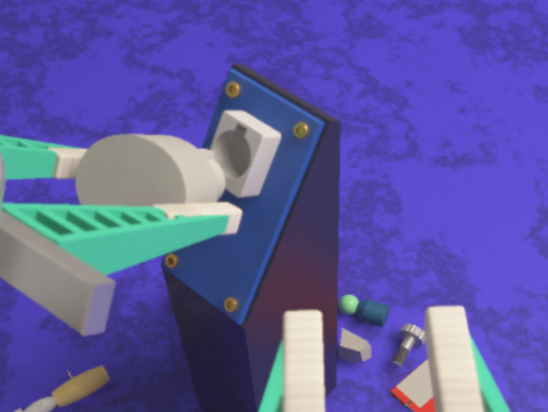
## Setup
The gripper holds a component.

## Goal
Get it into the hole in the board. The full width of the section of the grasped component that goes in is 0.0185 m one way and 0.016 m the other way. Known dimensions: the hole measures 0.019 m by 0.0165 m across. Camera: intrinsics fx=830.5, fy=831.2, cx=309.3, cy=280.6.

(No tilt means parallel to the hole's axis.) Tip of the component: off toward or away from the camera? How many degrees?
Away, 12°
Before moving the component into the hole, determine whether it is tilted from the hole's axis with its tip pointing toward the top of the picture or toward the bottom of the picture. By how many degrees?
0 deg
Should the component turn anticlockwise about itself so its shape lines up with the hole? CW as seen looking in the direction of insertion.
no
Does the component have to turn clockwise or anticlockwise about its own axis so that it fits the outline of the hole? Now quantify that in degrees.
clockwise, 16 deg
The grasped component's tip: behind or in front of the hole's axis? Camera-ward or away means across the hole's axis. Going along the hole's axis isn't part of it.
behind
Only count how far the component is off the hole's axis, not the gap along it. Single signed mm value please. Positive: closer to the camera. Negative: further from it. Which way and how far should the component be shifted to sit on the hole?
3.7
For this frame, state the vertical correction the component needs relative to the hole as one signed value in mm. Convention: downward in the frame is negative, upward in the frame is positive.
+8.2 mm
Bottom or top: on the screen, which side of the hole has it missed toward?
bottom
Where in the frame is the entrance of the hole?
[231, 154]
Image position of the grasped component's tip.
[204, 181]
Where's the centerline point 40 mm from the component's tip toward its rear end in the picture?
[140, 187]
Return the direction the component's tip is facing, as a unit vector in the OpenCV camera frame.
[0.35, -0.15, 0.92]
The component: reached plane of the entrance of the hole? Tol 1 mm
no
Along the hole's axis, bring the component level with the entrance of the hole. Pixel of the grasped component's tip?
[225, 179]
